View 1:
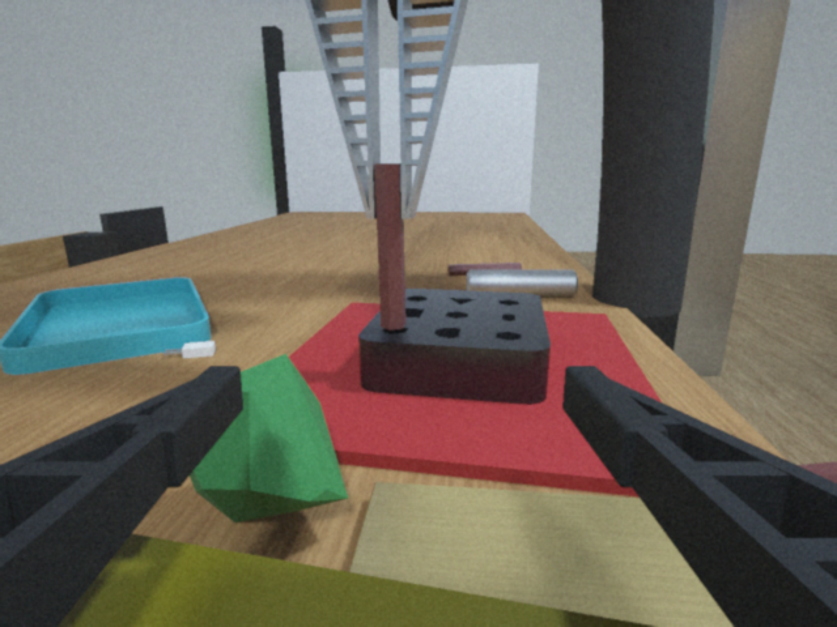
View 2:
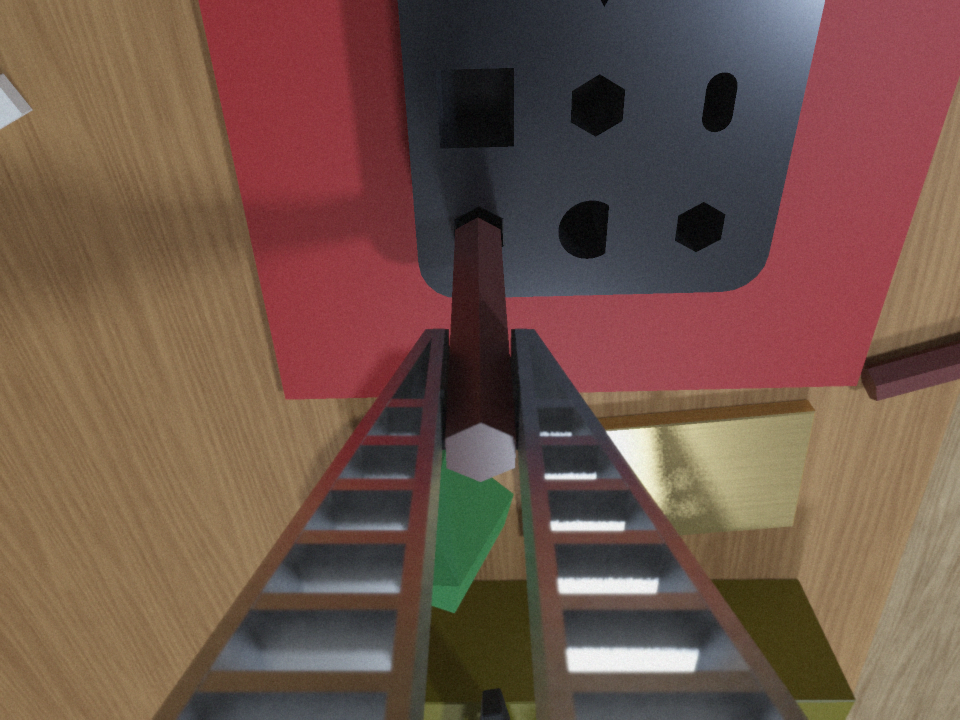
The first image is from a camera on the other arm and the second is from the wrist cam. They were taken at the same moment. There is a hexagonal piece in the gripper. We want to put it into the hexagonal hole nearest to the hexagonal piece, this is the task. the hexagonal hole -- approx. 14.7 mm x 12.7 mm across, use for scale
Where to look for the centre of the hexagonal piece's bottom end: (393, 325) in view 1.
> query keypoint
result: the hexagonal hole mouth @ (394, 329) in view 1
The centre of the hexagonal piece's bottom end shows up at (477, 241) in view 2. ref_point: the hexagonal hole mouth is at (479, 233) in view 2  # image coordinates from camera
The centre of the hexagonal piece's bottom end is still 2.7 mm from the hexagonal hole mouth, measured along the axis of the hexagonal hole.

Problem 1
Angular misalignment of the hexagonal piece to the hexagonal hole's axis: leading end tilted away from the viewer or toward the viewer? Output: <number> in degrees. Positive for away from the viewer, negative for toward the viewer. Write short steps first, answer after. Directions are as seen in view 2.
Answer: Leading end at (477, 241)
50 mm back along its center line: (479, 348)
If it were straight, that would be at (479, 339)
The difference has a component of 8.2 px away from the viewer
At about 4.08 px/mm, that's 8.2 / 4.08 = 2.0 mm
Its back end leans asin(2.0 / 50) = 2° that way, so its leading end points toward the viewer
Final answer: -2
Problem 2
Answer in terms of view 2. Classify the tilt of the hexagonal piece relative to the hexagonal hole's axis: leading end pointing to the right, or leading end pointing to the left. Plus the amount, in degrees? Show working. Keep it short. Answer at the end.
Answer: Leading end at (477, 241)
50 mm back along its center line: (479, 348)
If it were straight, that would be at (479, 339)
The difference has a component of 0.2 px to the left
At about 4.81 px/mm, that's 0.2 / 4.81 = 0.0 mm
Its back end leans asin(0.0 / 50) = 0° that way
Final answer: 0 degrees
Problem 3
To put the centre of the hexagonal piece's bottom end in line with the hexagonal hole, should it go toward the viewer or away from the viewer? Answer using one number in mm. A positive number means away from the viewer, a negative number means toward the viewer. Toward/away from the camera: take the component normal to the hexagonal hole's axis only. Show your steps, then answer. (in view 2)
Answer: View 2: leading end at (477, 241), hexagonal hole at (479, 233)
View 1: leading end at (393, 325), hexagonal hole at (394, 329)
Let g be the gap along the axis, d the offset away from view 2's camera, and s the offset to the right in view 2
s ≈ -0.4 mm
In view 2 it looks 2.2 mm out along the axis: 0.39 g + 0.92 d = 2.2
In view 1 it looks 2.2 mm out along the axis: 0.95 g - 0.31 d - 0.08 s = 2.2
Solving: g = 2.7 mm, d = 1.3 mm
Final answer: -1.3
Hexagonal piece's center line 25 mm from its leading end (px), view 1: (392, 279)
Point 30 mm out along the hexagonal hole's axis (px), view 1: (393, 274)
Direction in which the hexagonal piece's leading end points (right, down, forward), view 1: [0.02, 0.95, 0.32]
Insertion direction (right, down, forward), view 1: [0.01, 0.96, 0.29]
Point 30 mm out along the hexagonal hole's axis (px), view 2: (480, 284)
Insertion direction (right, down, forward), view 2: [-0.01, -0.55, 0.84]
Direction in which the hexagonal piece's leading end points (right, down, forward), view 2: [-0.01, -0.58, 0.81]
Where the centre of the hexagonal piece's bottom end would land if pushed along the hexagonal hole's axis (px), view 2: (477, 237)
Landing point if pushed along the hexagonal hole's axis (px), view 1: (393, 330)
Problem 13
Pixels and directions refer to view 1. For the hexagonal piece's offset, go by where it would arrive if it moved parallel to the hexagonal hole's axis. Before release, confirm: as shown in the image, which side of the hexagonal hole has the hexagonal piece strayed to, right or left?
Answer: Left
